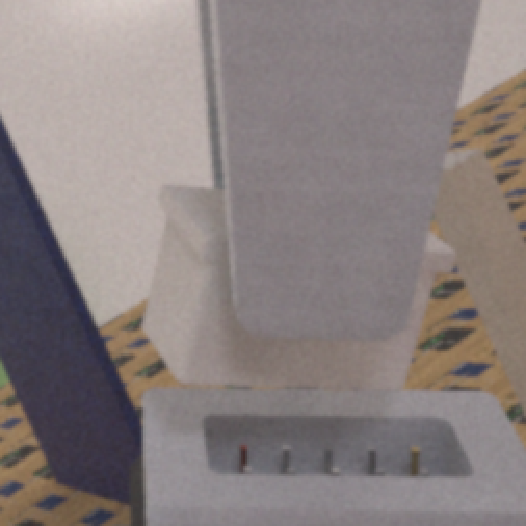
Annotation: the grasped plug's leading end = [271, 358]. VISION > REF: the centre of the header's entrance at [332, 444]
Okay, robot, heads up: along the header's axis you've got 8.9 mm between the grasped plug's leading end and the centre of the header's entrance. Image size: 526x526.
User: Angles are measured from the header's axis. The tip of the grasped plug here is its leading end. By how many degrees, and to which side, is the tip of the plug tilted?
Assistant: 13° to the left
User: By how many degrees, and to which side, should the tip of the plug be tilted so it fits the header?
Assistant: 13° to the right
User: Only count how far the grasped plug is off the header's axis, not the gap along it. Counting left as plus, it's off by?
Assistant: 5.9 mm
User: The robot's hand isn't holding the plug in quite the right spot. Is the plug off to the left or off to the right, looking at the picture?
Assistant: It's off to the left.
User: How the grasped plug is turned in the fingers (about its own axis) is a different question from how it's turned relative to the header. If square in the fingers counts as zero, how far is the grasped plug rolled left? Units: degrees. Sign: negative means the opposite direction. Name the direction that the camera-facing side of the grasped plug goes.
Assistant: -20
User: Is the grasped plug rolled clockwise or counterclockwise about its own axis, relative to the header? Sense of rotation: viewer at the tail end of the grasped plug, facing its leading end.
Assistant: Counterclockwise
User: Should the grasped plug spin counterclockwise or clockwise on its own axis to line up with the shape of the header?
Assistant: Clockwise
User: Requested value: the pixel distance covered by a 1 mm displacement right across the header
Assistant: 10.5
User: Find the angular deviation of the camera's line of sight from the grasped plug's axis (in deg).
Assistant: 64
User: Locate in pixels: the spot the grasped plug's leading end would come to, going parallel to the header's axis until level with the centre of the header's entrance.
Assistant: [270, 442]
